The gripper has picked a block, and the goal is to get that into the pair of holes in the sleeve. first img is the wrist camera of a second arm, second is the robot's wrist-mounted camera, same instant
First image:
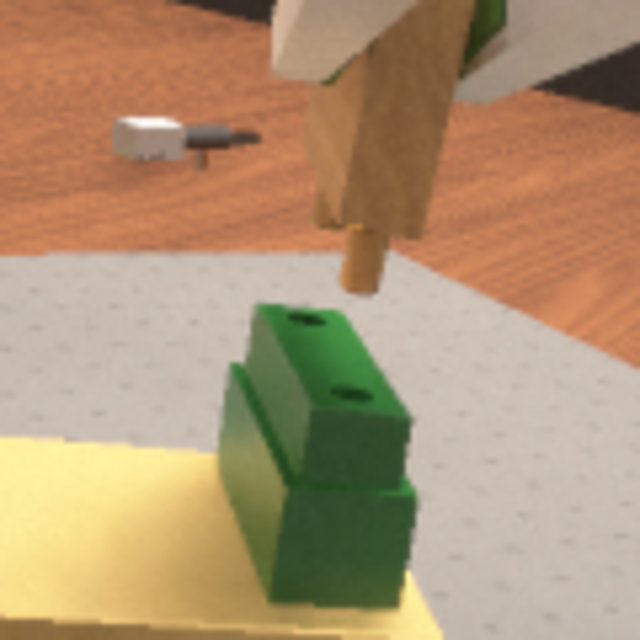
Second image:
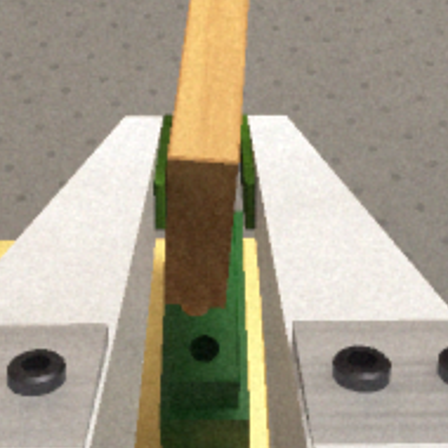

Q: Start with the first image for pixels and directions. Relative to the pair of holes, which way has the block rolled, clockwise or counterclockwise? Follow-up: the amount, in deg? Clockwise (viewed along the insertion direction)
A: 4° clockwise
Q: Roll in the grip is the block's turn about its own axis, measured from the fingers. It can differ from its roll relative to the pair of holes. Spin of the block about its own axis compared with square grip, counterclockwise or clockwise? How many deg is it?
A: 4° clockwise
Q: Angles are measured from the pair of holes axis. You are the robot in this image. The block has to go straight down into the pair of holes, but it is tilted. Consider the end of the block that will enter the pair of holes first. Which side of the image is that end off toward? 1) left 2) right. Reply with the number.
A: 1
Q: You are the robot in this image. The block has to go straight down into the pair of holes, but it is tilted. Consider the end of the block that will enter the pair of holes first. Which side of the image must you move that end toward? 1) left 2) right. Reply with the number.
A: 2
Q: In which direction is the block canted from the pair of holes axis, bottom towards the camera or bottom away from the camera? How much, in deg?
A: 0°
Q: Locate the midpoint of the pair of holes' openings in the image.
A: (328, 354)
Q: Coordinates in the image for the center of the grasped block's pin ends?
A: (342, 257)
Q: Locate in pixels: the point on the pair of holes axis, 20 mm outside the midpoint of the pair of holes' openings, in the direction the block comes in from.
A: (351, 208)
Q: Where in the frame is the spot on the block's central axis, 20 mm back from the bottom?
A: (373, 108)
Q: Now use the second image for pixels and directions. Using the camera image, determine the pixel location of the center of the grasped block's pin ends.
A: (202, 232)
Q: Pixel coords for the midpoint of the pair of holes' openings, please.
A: (204, 275)
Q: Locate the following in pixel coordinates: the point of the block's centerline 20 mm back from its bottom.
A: (206, 161)
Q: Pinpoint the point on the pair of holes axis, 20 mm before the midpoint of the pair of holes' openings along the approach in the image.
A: (203, 209)
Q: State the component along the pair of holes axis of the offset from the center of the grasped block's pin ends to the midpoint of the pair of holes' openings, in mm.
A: 13.4
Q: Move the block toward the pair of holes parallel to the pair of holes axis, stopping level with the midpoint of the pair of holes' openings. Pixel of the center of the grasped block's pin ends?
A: (203, 275)
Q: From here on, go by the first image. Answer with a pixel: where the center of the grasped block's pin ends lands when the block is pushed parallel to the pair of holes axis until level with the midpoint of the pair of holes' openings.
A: (327, 354)
